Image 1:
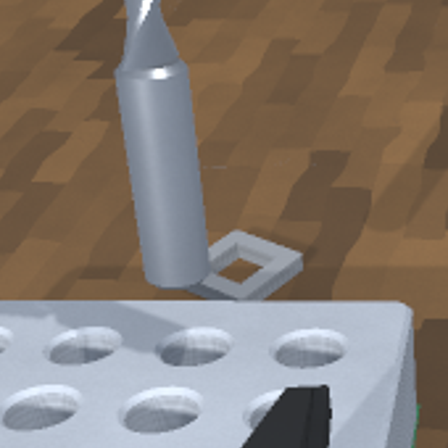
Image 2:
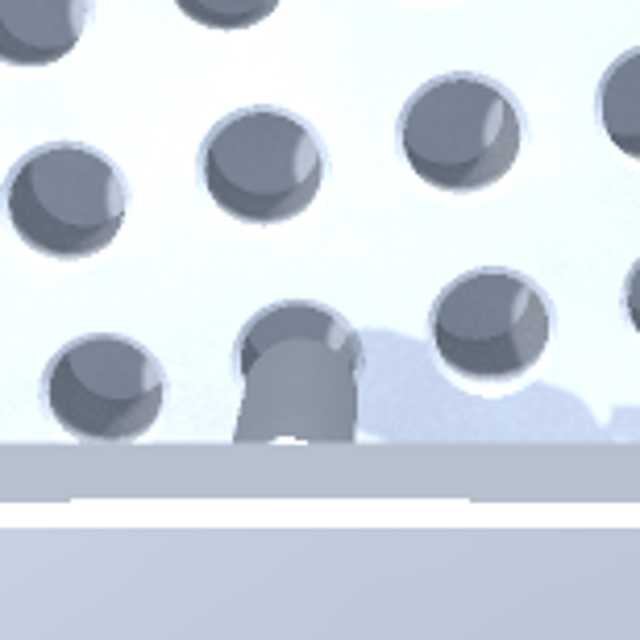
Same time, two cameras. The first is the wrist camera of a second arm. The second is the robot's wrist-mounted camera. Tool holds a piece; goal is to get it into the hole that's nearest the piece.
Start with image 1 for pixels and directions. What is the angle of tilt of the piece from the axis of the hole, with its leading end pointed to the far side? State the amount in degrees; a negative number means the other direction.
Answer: 1
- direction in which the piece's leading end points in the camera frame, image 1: [0.03, 0.84, 0.54]
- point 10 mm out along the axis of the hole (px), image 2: (297, 385)
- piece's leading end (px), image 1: (178, 278)

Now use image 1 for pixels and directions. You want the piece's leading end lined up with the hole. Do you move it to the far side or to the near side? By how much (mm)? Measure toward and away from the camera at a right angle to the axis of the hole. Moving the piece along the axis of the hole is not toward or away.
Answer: far side, 0.7 mm
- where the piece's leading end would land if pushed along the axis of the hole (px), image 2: (300, 355)
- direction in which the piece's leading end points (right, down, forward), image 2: [0.05, -0.36, 0.93]

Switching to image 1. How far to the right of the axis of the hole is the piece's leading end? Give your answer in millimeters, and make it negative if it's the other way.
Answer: -0.8

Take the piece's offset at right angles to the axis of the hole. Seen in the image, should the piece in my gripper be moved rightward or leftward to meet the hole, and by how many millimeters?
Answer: Rightward, 0.8 mm
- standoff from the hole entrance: 15.7 mm
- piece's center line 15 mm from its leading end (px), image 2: (296, 427)
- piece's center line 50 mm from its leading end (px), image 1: (144, 14)

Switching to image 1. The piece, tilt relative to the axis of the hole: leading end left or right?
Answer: left

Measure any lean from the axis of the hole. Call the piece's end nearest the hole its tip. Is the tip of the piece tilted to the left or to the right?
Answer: The tip is tilted to the left.
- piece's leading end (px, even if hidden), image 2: (301, 390)
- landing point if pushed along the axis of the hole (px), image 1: (190, 348)
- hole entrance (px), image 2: (297, 363)
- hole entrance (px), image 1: (194, 346)
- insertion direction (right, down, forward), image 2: [0.01, -0.36, 0.93]
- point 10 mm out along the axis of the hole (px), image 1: (187, 302)

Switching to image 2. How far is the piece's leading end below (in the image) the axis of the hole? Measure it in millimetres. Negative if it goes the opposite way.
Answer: -1.0

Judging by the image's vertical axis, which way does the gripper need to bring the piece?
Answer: Down

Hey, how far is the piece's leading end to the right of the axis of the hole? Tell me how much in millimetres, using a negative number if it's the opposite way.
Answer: 0.4
